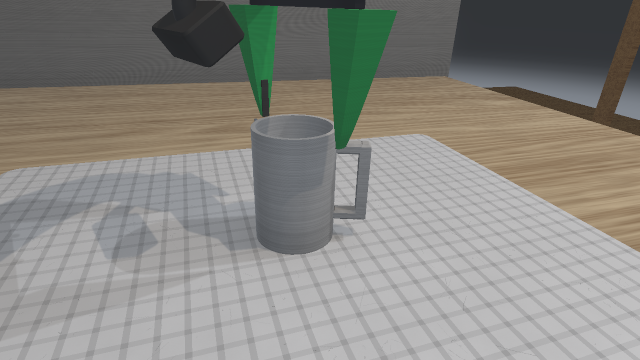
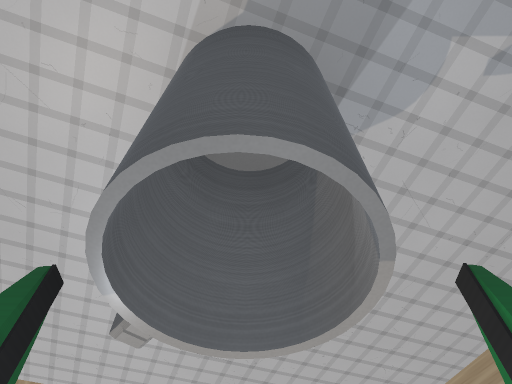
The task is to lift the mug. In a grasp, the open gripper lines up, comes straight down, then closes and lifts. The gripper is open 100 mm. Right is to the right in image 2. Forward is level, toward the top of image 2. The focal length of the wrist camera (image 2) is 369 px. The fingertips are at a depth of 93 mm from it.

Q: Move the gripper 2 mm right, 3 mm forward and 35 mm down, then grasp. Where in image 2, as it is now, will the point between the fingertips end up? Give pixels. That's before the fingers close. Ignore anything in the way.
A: [263, 187]

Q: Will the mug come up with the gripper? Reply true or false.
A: true

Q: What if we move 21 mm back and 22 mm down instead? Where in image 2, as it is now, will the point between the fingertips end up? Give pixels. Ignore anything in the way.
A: [258, 268]

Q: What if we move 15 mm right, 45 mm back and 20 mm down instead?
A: [298, 318]

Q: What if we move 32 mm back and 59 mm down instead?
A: [258, 223]

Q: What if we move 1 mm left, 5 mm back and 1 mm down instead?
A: [255, 284]

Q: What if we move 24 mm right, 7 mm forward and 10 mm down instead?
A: [351, 226]

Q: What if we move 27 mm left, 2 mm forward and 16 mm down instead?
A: [163, 226]

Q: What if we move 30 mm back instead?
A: [258, 343]
